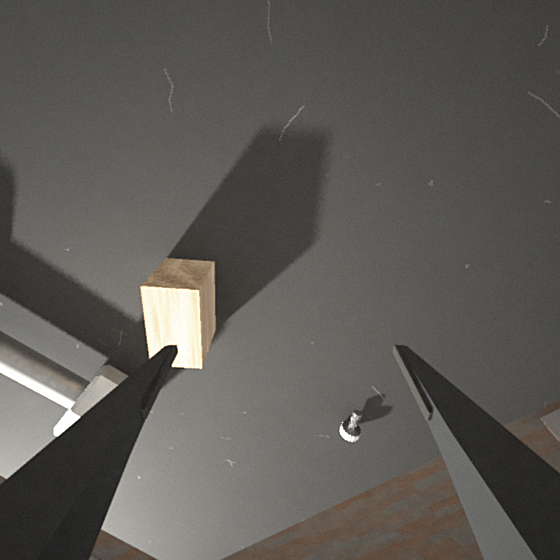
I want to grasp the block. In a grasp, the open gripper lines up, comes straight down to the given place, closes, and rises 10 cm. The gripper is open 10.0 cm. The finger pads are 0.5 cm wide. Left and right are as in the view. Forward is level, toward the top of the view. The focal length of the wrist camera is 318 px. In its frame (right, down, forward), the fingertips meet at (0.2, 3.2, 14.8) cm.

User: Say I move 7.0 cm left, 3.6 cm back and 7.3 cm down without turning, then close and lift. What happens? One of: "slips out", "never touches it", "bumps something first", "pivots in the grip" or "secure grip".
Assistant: secure grip

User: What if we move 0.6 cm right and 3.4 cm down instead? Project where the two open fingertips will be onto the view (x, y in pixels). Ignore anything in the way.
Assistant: (206, 310) and (384, 310)

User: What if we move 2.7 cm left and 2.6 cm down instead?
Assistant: (143, 317) and (328, 317)

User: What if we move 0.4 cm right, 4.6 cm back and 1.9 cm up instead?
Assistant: (188, 451) and (399, 452)

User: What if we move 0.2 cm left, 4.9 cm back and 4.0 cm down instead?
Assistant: (203, 371) and (358, 371)
